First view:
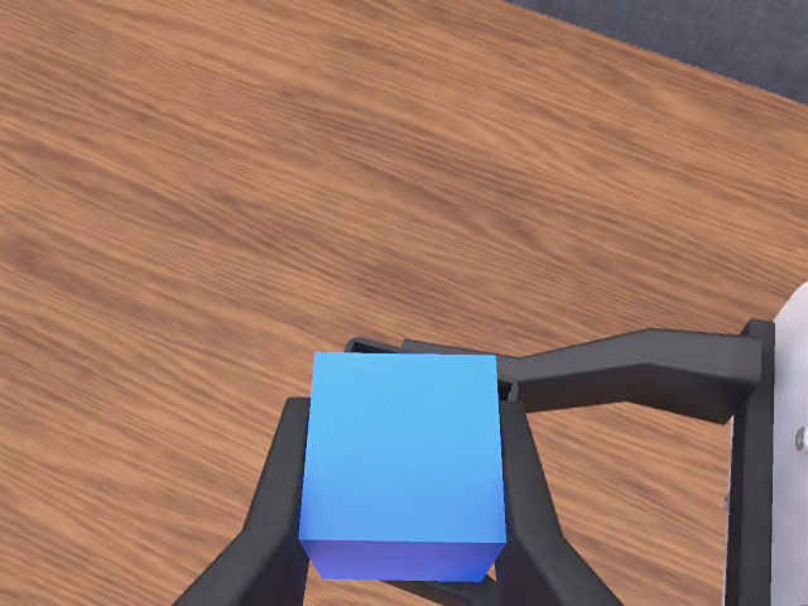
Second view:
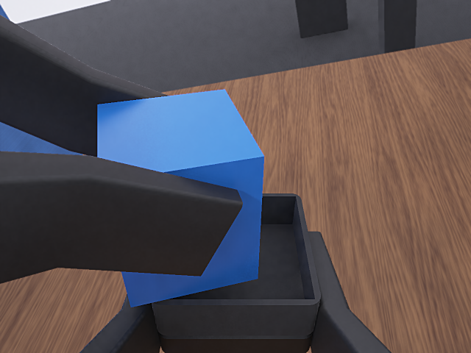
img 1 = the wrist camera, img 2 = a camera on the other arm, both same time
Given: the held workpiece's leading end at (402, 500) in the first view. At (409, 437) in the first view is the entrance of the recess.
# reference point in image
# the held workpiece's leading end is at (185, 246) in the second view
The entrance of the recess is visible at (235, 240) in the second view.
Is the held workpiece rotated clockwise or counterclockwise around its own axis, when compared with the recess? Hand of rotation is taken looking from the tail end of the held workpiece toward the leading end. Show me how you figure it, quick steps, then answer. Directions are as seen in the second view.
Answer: Across its leading end, its midline runs from (127, 258) to (240, 235)
Matched to the recess, that would run from (128, 246) to (242, 246)
So it's rolled about 15° counterclockwise
So: Counterclockwise
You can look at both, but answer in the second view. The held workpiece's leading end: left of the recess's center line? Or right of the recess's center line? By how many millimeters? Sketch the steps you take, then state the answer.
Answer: Leading end at (185, 246), recess at (235, 240)
Gap along the axis ≈ 0.4 mm
Pushed straight in, it lands at (185, 247)
Its miss has a component of 50.0 px left
Scale that way ≈ 3.63 px/mm
Offset = 50.0 / 3.63 = 13.8 mm
So: Left, 13.8 mm
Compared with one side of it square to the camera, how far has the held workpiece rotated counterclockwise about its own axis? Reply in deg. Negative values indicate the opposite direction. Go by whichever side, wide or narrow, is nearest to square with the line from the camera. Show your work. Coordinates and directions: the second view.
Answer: Across its leading end, its midline runs from (127, 258) to (240, 235)
Square to the camera, that would run from (127, 254) to (241, 238)
So it's rolled about 5° counterclockwise
So: 5
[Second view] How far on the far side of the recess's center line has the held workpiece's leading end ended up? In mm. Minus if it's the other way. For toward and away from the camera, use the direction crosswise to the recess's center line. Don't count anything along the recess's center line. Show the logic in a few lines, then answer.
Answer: The second view: leading end at (185, 246), recess at (235, 240)
The first view: leading end at (402, 500), recess at (409, 437)
Let g be the gap along the axis, d the offset away from the second view's camera, and s the offset to the right in the second view
s ≈ -13.8 mm
In the second view it looks -1.5 mm out along the axis: 0.69 g + 0.72 d + 0.06 s = -1.5
In the first view it looks -0.9 mm across the axis (right is positive): -0.99 d + 0.15 s = -0.9
Solving: g = 0.3 mm, d = -1.2 mm
So: -1.2
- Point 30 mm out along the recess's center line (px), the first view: (411, 381)
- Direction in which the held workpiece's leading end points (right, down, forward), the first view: [-0.01, 0.51, 0.86]
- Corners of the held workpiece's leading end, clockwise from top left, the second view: (124, 218), (226, 200), (257, 278), (130, 307)
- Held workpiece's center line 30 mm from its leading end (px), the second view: (175, 155)
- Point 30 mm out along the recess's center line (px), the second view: (235, 151)
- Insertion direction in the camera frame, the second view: [0.00, 0.80, 0.61]
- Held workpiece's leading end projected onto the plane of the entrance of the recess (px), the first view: (402, 500)
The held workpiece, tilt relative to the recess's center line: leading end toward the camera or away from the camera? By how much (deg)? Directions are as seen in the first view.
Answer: 0°
